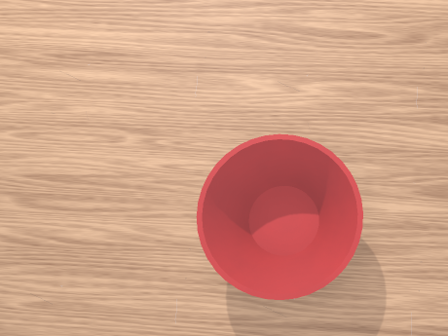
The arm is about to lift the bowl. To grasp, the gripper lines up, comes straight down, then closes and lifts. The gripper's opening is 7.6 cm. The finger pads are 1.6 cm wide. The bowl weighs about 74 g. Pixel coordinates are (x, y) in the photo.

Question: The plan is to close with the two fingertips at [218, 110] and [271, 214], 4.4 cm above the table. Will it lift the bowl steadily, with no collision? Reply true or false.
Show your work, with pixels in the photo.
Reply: Way in: clear.
Between the pads: nothing. They close 0.2 cm short of it.
Answer: false
